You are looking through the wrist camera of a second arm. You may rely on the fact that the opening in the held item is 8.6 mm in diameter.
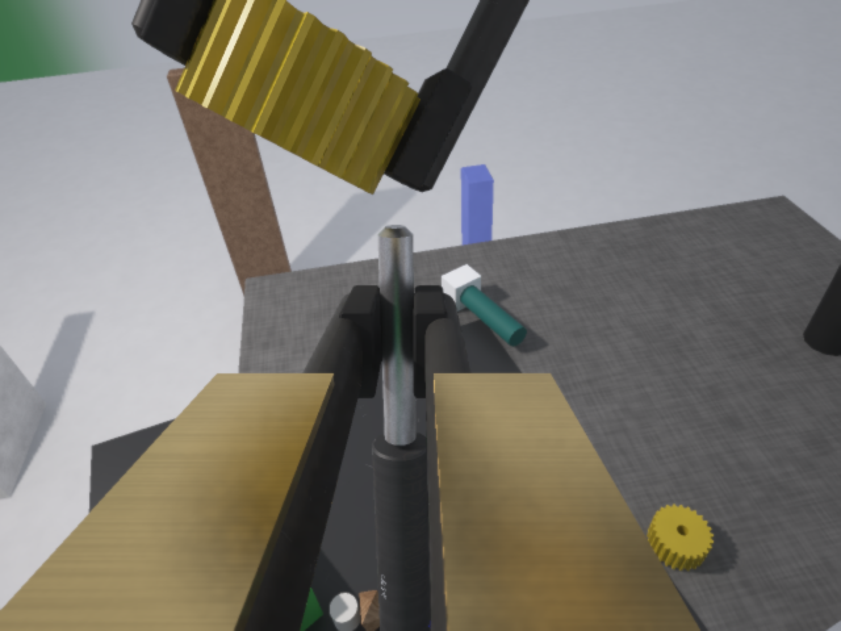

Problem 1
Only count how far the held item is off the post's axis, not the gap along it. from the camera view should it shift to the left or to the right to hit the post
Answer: to the right
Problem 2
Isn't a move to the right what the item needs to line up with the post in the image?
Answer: Yes
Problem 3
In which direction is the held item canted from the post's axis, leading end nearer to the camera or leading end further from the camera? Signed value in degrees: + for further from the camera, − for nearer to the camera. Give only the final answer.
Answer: -5
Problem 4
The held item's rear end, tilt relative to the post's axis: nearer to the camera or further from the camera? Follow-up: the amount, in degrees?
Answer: Further, 5°
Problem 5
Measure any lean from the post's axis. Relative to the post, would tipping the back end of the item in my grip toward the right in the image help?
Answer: No
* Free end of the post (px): (395, 226)
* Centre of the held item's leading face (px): (280, 145)
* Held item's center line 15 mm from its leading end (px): (310, 80)
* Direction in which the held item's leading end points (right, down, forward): [-0.46, 0.87, 0.15]
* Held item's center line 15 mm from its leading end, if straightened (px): (273, 69)
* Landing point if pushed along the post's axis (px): (287, 231)
